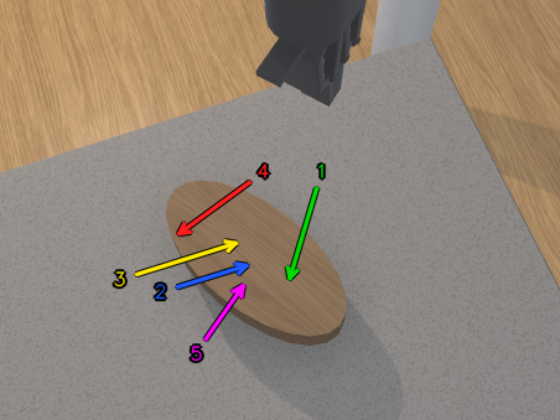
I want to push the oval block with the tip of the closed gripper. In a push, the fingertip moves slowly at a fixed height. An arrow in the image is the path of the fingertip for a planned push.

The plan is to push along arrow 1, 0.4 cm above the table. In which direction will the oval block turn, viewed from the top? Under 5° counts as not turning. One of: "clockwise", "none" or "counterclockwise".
clockwise

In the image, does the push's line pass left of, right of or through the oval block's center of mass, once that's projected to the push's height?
Right of it

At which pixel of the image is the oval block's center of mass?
(255, 261)

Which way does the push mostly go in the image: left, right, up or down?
down

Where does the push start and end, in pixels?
From (316, 188) to (289, 278)
